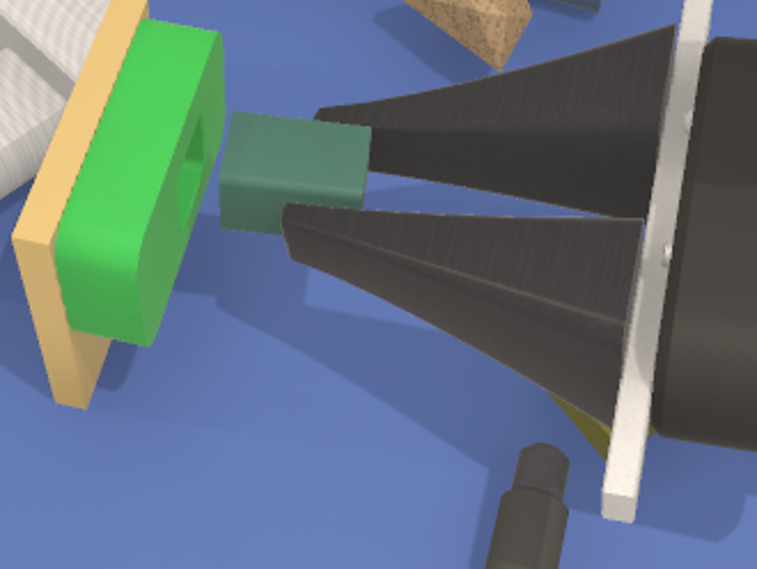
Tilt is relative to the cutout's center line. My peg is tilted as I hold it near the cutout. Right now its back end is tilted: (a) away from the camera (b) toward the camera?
a
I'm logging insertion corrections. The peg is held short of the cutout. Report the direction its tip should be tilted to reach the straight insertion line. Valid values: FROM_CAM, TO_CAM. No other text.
FROM_CAM
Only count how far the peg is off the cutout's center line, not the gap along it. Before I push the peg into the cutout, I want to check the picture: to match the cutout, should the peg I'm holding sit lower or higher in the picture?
lower
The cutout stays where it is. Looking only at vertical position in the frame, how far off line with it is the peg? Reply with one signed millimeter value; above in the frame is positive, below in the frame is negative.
+2 mm
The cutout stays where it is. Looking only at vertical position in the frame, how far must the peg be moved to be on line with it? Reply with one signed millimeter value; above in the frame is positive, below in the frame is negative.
-2 mm
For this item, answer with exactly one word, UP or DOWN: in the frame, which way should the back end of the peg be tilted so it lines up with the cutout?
DOWN
